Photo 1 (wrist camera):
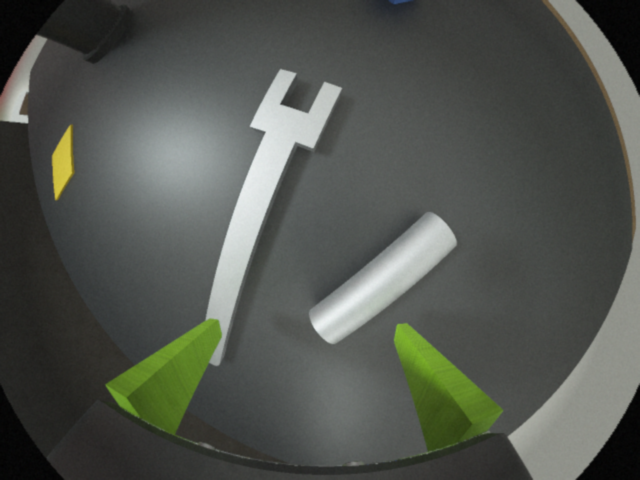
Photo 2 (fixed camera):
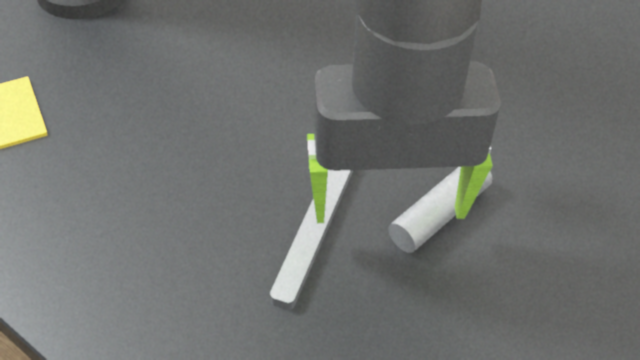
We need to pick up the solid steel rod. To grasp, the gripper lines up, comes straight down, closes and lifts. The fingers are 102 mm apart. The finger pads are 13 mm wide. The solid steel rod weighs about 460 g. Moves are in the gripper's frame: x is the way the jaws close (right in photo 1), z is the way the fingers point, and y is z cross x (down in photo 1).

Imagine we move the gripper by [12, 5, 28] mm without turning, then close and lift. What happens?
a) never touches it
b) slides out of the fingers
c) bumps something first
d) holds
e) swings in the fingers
b

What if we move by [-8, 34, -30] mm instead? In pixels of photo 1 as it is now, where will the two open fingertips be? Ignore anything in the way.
[203, 397] and [384, 410]

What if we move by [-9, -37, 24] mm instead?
[216, 256] and [377, 259]

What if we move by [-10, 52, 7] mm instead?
[227, 376] and [365, 384]

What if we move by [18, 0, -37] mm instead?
[224, 374] and [451, 370]

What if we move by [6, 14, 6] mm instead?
[236, 340] and [397, 343]

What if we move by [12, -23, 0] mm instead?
[232, 294] and [421, 295]

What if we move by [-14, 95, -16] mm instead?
[227, 427] and [357, 438]
